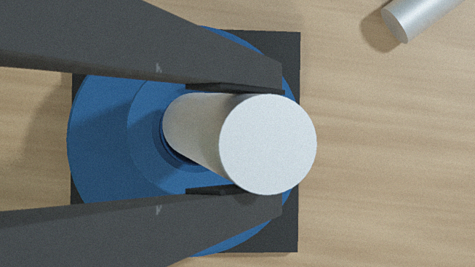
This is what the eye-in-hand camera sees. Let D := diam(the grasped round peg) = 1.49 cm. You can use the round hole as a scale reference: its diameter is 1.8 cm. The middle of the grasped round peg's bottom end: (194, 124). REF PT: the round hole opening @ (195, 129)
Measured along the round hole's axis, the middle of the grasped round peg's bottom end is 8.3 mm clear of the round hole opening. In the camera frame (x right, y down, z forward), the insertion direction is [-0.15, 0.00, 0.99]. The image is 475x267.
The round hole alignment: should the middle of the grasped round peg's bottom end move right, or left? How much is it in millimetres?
right, 0.3 mm
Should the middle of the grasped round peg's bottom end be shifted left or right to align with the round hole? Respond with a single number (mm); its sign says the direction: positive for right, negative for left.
0.3
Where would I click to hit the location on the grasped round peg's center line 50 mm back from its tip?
(241, 137)
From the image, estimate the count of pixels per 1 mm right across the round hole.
4.1
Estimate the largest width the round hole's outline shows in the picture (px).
74 px
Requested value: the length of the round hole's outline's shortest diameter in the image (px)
73 px
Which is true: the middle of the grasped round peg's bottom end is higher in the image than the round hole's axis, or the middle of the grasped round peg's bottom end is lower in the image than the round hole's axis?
higher
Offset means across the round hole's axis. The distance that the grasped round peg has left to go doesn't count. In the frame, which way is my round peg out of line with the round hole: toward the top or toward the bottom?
top
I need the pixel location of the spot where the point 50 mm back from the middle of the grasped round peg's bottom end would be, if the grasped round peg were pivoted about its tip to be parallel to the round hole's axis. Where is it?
(194, 119)
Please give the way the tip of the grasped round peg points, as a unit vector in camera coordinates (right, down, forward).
[-0.30, -0.06, 0.95]
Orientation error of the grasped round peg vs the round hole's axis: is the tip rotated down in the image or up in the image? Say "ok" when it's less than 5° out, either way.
ok
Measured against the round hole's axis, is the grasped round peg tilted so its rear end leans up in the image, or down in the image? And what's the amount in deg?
down, 3°
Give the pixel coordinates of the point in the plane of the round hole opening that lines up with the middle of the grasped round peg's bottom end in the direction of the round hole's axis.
(194, 125)
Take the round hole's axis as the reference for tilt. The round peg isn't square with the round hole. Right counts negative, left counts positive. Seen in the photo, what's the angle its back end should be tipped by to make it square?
9°
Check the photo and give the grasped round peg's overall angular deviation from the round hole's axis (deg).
10°
